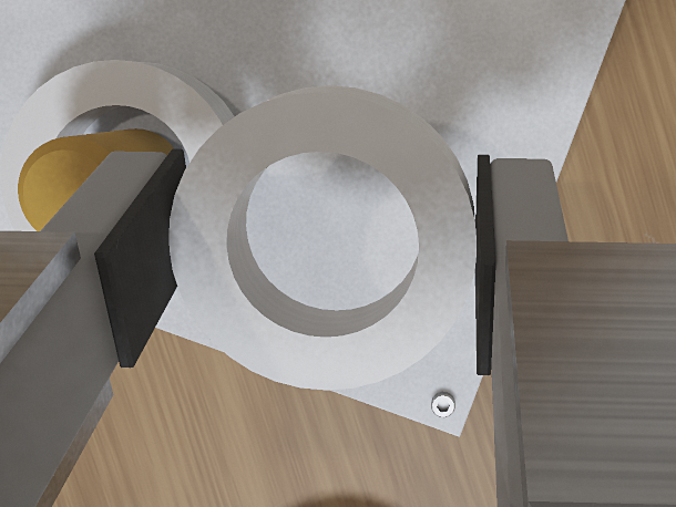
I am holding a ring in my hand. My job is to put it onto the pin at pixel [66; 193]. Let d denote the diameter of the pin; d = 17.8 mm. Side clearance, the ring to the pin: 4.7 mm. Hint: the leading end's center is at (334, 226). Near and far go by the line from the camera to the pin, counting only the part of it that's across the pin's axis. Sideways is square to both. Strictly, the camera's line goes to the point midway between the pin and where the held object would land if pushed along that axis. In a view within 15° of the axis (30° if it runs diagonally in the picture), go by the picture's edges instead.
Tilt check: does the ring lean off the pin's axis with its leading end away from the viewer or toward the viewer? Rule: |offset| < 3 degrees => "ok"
ok

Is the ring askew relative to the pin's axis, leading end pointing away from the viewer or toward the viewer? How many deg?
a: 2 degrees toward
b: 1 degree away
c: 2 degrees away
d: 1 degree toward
a

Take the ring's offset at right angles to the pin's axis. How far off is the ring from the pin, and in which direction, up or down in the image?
22.2 mm down

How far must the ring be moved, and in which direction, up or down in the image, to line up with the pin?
22.2 mm up

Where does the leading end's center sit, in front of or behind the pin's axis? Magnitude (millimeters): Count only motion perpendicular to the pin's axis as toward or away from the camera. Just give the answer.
In front, 37.4 mm

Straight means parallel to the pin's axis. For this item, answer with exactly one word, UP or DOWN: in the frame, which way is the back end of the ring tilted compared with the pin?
DOWN

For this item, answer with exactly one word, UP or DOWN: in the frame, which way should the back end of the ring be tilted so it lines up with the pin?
UP

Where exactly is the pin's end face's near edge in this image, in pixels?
(104, 175)

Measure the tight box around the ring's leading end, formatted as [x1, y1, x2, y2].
[194, 85, 475, 358]

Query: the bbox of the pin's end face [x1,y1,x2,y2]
[23, 150, 109, 235]

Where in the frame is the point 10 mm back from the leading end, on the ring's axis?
(323, 245)

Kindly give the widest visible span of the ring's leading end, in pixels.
283 px

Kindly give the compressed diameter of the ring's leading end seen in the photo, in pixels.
270 px

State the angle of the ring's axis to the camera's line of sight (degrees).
18 degrees

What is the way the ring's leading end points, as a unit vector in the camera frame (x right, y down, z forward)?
[0.01, -0.18, 0.98]

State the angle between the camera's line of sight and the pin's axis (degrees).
28 degrees

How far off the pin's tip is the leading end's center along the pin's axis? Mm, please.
3.5 mm

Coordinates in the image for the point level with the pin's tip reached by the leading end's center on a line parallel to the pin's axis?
(337, 222)

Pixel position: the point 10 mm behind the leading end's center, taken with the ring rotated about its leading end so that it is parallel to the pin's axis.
(323, 238)

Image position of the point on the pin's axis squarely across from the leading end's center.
(54, 196)
